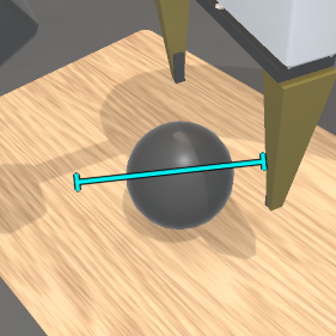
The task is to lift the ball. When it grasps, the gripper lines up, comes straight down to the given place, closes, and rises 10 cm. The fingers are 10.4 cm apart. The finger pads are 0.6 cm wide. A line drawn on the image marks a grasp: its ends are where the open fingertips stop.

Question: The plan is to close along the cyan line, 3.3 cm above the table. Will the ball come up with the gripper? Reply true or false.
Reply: true
